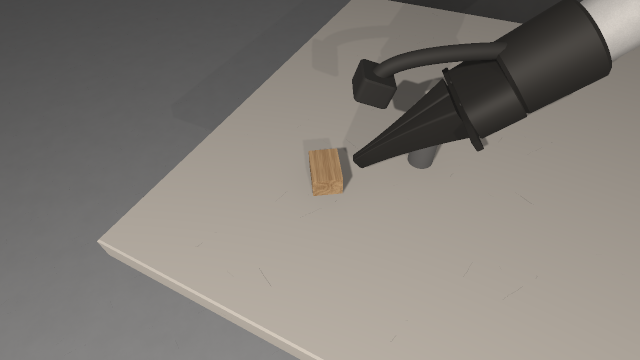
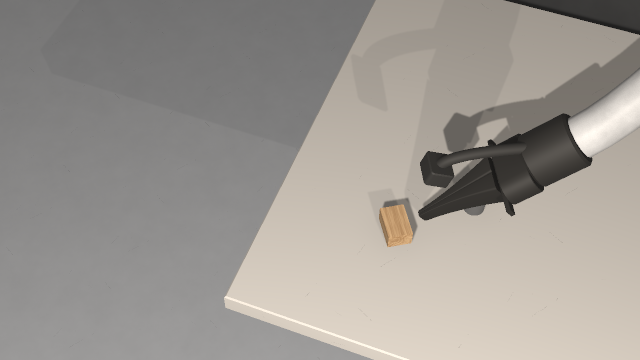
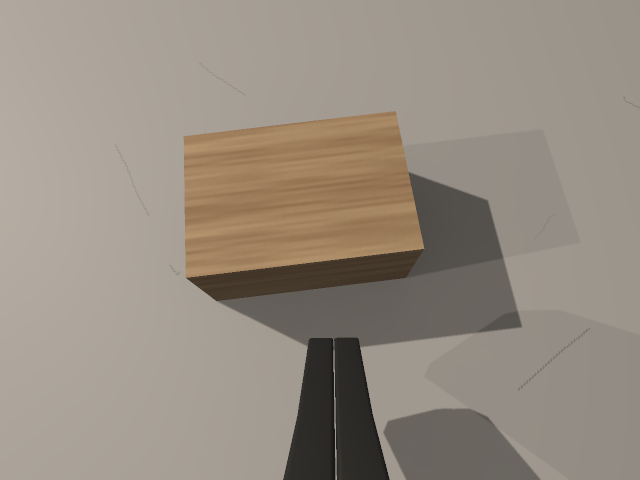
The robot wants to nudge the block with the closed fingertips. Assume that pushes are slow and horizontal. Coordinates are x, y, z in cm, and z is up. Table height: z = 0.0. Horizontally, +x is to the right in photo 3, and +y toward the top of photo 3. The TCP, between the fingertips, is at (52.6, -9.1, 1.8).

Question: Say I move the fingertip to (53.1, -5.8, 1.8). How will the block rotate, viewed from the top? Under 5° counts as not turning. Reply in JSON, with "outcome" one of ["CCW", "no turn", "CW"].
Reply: {"outcome": "CCW"}

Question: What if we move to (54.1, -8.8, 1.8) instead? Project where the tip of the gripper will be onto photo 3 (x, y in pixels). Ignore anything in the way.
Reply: (410, 341)

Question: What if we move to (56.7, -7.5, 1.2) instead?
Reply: (528, 283)
